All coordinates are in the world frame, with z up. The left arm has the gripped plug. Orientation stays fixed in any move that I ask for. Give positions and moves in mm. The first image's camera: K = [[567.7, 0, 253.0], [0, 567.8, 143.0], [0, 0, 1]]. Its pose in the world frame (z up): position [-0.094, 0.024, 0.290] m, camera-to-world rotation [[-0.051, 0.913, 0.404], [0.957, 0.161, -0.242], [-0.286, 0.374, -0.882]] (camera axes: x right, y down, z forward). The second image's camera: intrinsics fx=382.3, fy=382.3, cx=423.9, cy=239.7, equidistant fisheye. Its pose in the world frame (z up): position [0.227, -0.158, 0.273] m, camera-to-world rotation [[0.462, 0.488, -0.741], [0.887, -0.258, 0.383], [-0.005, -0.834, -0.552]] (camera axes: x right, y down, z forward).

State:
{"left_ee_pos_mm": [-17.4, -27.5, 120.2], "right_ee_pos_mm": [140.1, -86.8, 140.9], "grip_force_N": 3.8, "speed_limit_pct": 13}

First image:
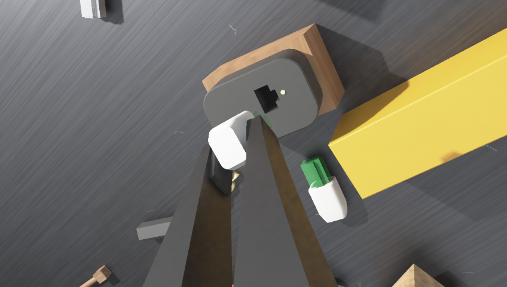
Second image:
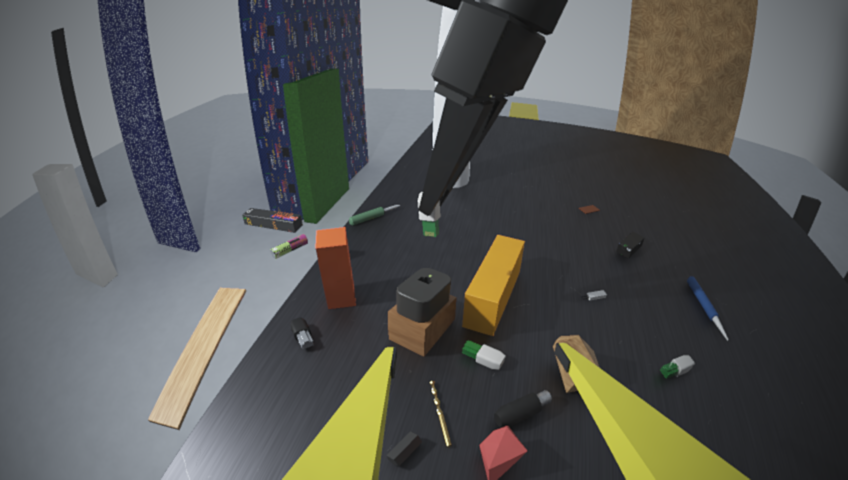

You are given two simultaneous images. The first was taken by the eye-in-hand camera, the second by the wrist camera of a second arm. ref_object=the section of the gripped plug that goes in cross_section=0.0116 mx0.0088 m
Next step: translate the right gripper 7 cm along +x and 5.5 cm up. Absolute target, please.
[210.1, -86.8, 195.9]
